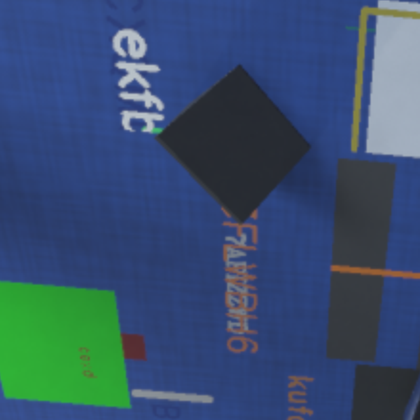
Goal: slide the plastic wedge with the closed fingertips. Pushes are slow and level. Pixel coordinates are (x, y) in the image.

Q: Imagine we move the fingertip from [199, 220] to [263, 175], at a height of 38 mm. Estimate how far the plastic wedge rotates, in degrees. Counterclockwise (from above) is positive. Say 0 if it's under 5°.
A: 44
